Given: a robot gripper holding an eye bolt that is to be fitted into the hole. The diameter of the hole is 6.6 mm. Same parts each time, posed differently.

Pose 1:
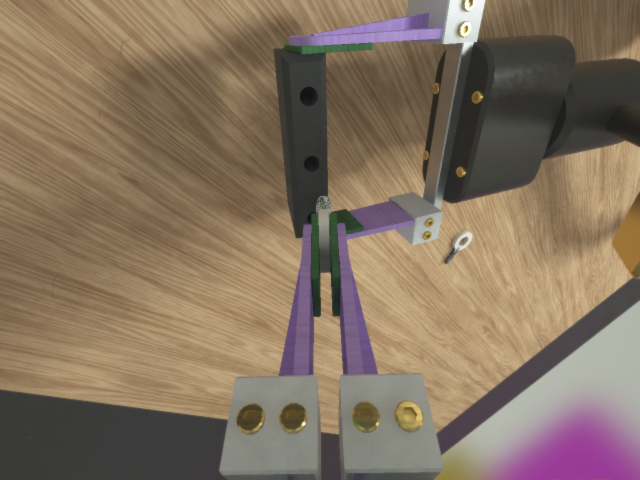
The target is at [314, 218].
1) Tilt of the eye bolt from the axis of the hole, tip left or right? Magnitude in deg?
right, 10 deg

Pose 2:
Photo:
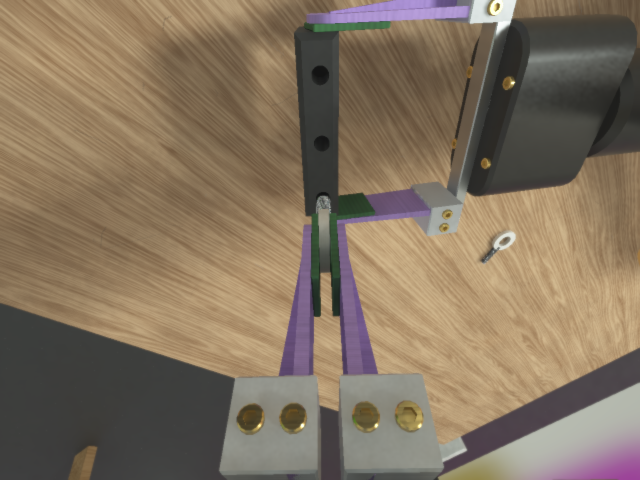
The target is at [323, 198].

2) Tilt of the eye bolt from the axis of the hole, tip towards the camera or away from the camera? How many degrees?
away, 2 deg

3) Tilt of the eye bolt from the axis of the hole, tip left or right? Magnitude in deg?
0 deg

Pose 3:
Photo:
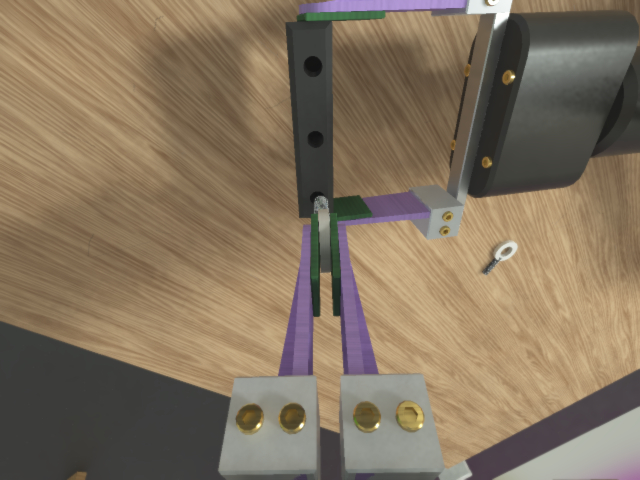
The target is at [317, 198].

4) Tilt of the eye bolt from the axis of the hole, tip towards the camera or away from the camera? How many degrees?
towards, 1 deg

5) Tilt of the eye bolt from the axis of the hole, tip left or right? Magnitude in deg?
left, 2 deg
